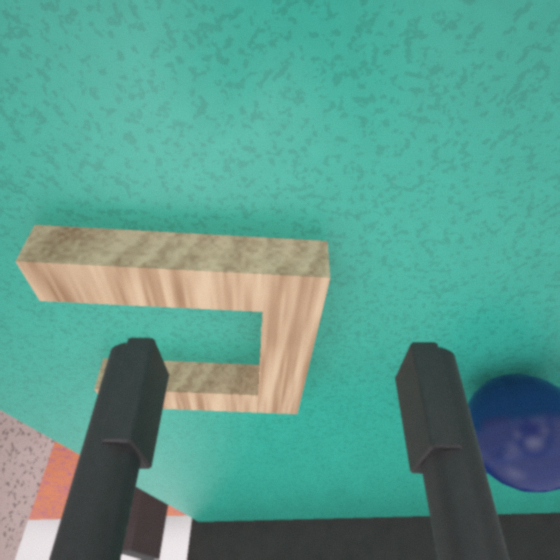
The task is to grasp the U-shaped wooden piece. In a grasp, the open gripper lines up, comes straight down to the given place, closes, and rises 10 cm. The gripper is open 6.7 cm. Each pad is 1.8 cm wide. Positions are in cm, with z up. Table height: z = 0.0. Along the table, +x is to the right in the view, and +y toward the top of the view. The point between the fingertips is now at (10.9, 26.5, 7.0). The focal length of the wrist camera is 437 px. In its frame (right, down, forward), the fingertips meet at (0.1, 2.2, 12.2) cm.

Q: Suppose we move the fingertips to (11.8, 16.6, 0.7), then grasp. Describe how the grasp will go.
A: It's held firmly, and lifts cleanly.
